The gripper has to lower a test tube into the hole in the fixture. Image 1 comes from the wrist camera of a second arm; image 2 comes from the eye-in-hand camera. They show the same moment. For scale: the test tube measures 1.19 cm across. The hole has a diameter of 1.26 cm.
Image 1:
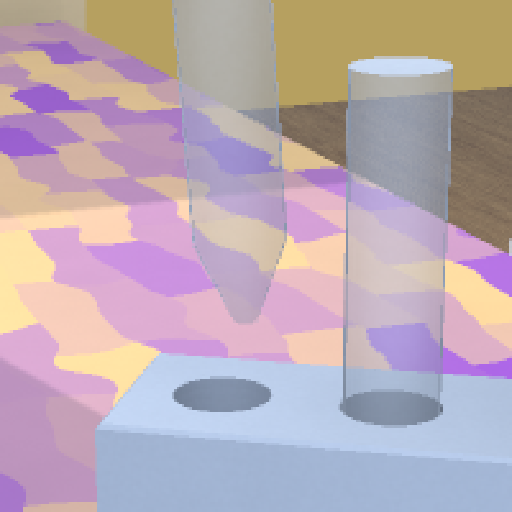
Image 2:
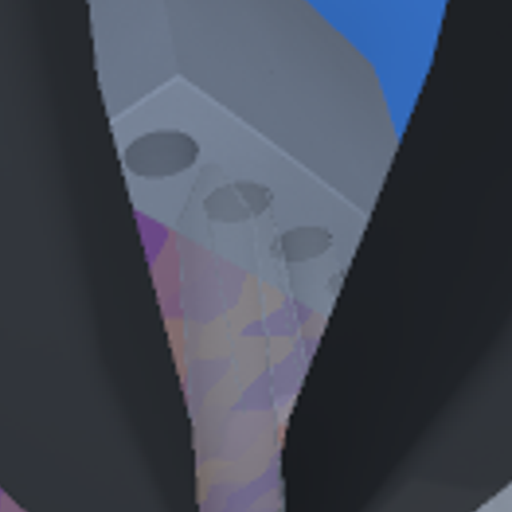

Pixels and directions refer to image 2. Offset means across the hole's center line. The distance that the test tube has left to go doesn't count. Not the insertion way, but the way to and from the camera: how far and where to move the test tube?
3.5 mm farther from the camera
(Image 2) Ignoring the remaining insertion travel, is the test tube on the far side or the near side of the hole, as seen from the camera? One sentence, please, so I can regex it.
It is on the near side.
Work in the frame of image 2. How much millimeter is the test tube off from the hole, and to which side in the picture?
7.5 mm to the right
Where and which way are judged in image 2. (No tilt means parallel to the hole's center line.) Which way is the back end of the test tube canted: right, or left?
It's canted left.
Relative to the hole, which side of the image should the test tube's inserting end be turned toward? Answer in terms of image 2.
Left
